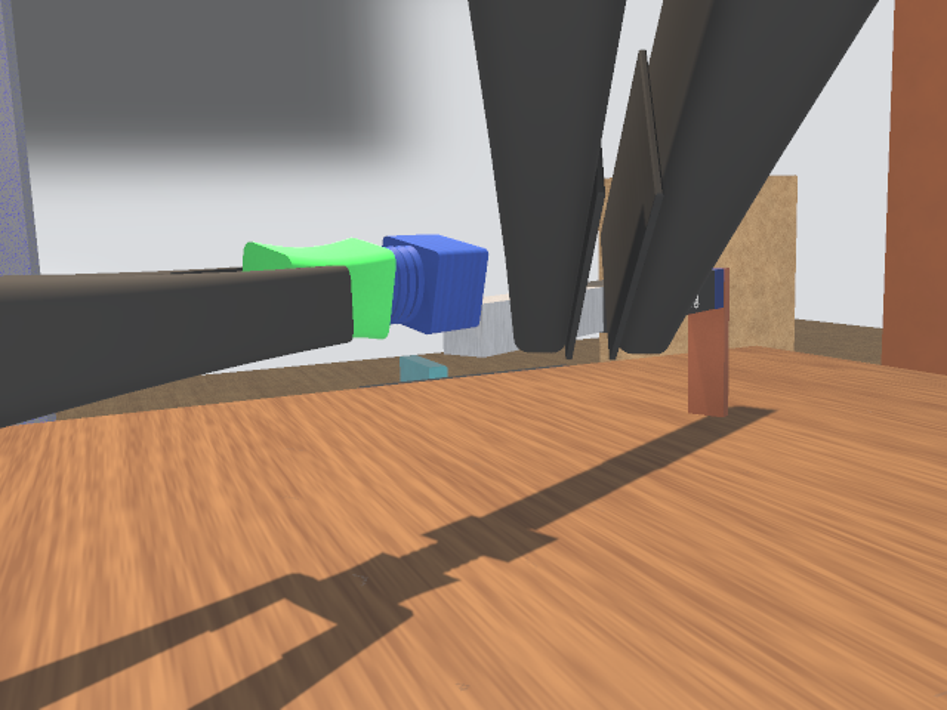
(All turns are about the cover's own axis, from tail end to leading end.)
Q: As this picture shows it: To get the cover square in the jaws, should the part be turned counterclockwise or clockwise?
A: Counterclockwise
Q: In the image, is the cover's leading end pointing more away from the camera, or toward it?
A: Away
